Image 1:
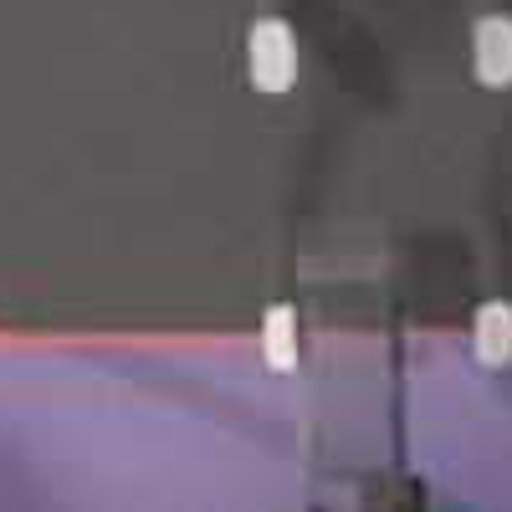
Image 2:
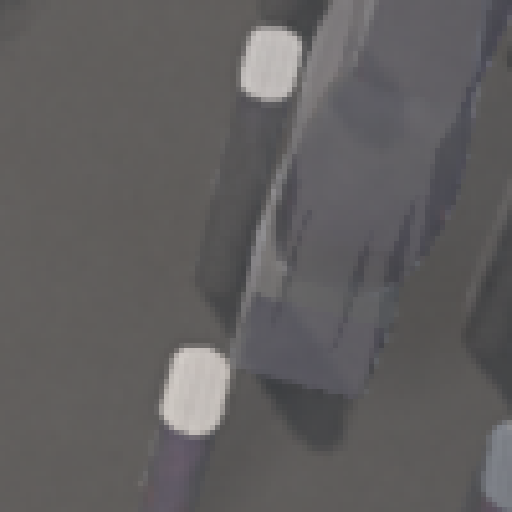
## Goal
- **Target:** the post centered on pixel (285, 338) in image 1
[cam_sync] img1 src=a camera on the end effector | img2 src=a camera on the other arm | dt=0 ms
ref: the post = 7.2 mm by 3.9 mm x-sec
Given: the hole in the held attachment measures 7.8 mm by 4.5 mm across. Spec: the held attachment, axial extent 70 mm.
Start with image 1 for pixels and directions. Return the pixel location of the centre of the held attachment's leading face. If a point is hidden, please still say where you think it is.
(344, 272)

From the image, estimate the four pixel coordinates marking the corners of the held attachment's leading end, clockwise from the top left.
(296, 217), (388, 213), (391, 325), (301, 328)

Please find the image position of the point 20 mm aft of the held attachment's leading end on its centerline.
(350, 369)

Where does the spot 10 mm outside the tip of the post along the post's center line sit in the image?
(281, 387)

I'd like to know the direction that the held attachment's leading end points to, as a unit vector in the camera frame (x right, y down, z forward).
[0.01, -0.34, 0.94]

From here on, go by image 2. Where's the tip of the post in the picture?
(196, 390)

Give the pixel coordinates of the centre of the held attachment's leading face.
(308, 314)

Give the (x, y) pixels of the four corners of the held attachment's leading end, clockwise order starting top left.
(257, 229), (387, 262), (361, 403), (227, 368)

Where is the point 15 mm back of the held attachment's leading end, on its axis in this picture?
(360, 178)

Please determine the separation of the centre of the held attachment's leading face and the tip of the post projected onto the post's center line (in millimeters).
0.7

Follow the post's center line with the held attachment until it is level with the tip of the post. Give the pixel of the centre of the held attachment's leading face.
(306, 321)

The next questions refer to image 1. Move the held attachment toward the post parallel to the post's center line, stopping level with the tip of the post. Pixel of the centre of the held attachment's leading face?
(344, 268)

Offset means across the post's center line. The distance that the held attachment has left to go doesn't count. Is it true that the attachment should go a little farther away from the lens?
Yes

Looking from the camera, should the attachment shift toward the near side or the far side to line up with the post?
Far side
